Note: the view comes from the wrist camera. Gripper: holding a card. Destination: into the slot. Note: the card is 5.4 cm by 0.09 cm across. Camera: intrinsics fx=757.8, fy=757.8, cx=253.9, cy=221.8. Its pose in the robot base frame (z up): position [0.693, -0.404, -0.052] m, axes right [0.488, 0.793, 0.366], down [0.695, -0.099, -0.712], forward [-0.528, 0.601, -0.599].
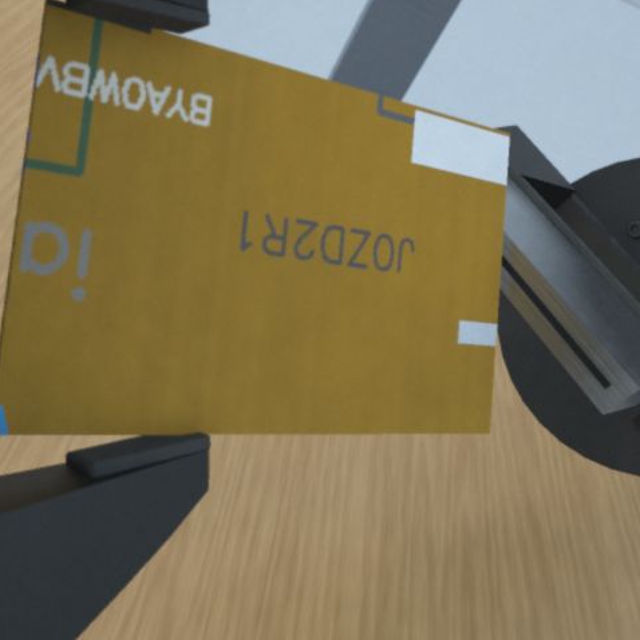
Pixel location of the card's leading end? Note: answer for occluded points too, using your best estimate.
(498,280)
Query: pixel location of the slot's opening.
(503,262)
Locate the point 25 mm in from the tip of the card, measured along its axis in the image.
(394,265)
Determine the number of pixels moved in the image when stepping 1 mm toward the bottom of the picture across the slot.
5.5
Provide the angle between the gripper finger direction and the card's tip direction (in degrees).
14.2
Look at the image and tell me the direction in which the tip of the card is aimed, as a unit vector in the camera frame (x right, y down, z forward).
[0.85, 0.14, 0.51]
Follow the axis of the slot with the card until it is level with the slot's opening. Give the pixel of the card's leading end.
(503,280)
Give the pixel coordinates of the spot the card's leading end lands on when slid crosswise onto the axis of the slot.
(499,261)
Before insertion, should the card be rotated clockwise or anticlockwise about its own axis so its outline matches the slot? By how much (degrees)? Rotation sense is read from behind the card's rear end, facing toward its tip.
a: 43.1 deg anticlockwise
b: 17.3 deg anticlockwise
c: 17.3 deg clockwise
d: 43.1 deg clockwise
a
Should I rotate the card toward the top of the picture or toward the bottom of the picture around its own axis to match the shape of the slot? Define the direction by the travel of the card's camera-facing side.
Up
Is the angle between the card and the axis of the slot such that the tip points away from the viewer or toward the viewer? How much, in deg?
17.2 deg toward
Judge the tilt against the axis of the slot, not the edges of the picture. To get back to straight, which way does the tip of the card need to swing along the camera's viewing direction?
Away from the camera
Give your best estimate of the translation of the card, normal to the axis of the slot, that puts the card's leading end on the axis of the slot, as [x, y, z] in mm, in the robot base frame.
[-2.5, 0.6, 2.3]
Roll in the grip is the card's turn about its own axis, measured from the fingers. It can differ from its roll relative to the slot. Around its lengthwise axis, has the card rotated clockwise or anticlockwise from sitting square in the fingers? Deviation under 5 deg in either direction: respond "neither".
neither
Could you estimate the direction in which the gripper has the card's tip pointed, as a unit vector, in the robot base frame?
[0.24, 0.97, -0.09]
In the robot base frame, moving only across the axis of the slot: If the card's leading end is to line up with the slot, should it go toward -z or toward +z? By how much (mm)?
2.3 mm +z
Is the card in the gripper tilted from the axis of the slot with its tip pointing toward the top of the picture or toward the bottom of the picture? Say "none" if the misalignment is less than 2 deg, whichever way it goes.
none
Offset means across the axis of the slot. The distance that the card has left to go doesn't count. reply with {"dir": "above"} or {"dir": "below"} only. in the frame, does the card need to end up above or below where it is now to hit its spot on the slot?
{"dir": "above"}
